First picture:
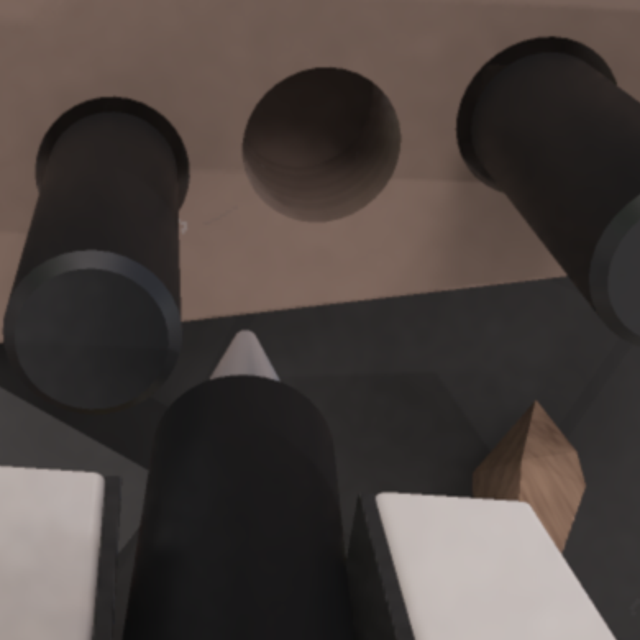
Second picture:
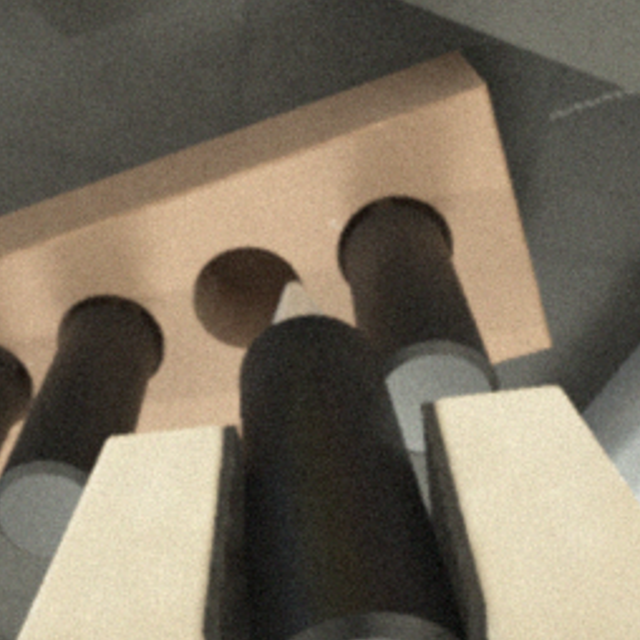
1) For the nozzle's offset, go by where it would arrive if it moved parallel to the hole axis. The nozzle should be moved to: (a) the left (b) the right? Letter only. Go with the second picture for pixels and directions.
a

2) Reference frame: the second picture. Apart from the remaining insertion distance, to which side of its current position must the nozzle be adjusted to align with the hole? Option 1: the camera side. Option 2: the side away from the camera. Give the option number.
2

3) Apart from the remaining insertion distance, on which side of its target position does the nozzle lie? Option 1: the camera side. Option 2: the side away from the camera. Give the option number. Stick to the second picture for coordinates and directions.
1

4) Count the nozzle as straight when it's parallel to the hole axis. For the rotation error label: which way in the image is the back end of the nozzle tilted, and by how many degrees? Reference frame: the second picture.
Right, 4°
